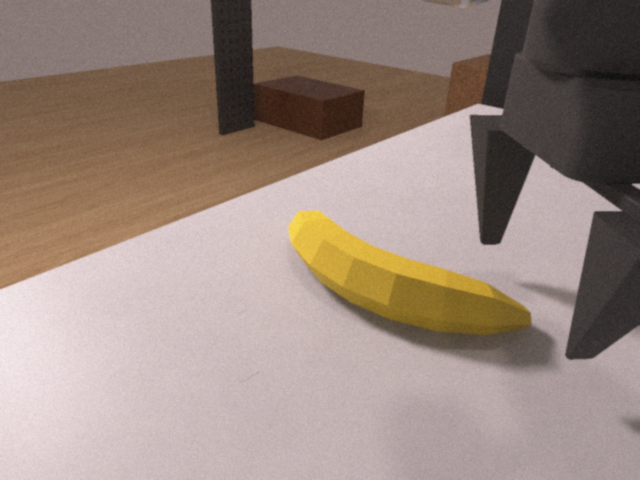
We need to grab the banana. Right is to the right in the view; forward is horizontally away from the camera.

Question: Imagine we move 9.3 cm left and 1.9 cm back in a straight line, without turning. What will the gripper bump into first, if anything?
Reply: The banana
